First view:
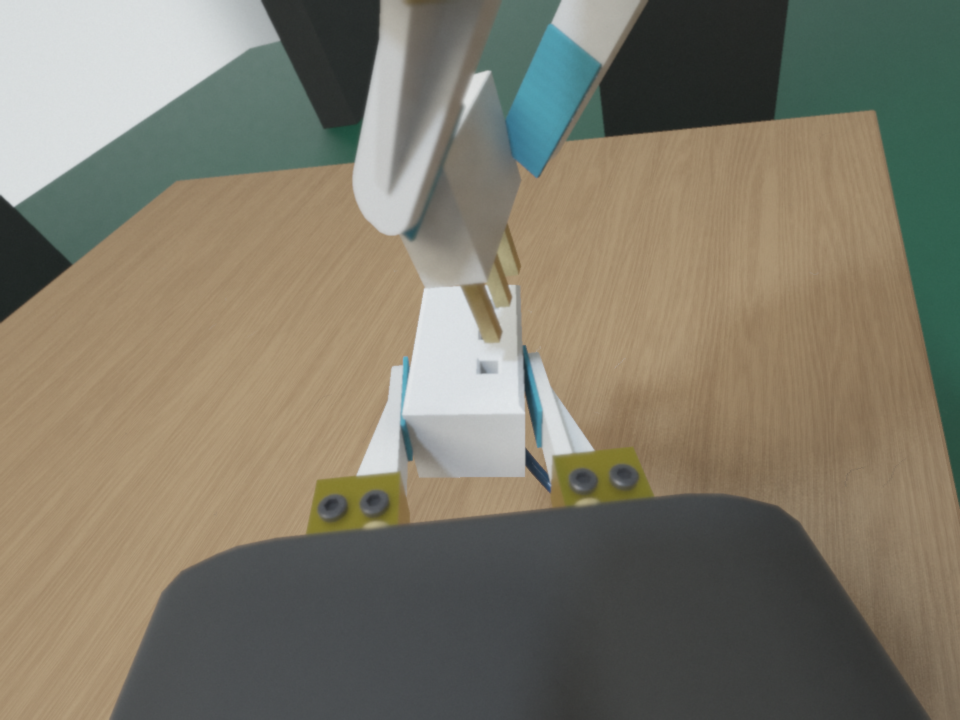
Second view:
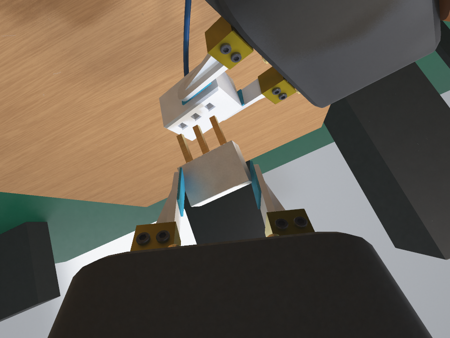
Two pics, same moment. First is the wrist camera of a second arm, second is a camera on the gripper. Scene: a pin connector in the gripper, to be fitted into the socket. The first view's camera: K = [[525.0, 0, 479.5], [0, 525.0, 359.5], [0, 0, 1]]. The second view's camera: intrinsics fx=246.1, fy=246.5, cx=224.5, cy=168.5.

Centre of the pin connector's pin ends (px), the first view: (504, 302)
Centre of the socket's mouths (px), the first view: (489, 331)
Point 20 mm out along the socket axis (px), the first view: (485, 267)
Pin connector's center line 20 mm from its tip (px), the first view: (478, 232)
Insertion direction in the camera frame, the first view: [0.06, 0.70, 0.71]
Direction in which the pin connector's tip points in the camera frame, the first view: [0.31, 0.68, 0.67]
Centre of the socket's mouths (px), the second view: (195, 117)
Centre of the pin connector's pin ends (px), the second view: (196, 126)
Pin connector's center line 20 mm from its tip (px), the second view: (207, 155)
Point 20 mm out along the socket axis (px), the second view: (201, 142)
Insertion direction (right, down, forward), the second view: [-0.24, -0.87, 0.44]
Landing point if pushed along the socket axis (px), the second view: (192, 113)
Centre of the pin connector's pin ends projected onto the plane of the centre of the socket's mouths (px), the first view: (505, 335)
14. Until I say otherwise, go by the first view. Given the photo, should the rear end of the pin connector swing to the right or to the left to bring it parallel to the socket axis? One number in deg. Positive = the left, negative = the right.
-14
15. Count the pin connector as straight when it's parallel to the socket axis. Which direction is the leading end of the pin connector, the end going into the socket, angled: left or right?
right
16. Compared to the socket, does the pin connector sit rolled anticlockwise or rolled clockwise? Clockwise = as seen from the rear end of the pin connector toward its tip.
Clockwise
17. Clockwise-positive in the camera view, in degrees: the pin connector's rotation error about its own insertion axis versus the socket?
12°
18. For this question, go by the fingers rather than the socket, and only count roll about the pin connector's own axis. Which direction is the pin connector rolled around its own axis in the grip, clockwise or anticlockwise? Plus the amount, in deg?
Anticlockwise, 21°
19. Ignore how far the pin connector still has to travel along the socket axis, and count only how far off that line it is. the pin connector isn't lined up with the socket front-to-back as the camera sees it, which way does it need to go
back, away from the camera
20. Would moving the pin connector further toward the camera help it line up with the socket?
No
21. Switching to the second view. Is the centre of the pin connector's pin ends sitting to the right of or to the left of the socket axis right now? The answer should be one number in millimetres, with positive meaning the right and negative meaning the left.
-1
